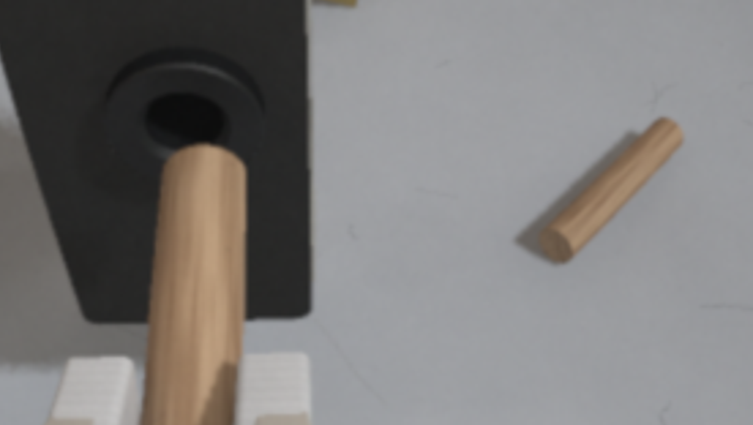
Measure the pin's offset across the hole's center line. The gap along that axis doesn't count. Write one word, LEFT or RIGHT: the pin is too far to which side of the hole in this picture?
RIGHT
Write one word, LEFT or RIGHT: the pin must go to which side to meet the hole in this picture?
LEFT
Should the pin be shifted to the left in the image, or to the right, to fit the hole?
It should be shifted to the left.
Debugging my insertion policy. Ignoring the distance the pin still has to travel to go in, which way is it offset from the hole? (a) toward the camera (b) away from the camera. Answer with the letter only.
a
